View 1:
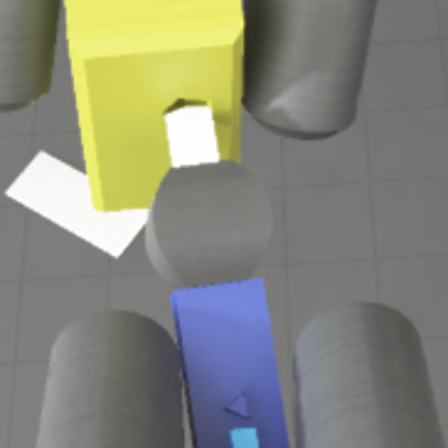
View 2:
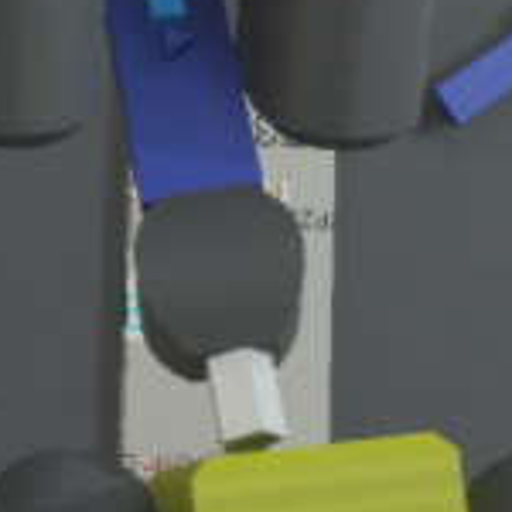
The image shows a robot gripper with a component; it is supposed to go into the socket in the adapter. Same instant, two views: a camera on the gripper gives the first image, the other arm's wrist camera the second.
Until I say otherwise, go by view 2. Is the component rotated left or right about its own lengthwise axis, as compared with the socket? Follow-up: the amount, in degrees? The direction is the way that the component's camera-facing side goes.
5° left
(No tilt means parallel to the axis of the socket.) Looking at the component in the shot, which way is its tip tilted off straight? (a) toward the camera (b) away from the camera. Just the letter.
a
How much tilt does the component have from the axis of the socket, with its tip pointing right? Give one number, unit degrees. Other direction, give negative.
+5
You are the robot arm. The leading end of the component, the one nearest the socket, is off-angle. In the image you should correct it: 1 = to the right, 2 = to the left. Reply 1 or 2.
2
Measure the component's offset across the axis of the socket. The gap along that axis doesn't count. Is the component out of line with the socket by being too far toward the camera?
Yes
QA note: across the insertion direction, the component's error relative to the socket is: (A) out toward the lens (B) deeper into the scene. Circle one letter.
A
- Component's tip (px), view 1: (189, 112)
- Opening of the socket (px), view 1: (187, 112)
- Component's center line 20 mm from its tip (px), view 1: (217, 297)
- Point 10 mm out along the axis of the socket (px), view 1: (197, 193)
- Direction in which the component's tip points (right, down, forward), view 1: [-0.16, -0.95, 0.26]
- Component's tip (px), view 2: (252, 443)
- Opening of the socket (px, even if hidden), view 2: (252, 455)
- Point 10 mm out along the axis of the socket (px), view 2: (236, 316)
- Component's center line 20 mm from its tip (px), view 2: (201, 193)
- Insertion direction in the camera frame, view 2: [0.12, 0.98, -0.18]
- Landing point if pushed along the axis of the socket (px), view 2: (253, 455)
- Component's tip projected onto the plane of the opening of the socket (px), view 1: (188, 105)
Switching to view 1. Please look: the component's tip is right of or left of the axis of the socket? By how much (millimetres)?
0 mm
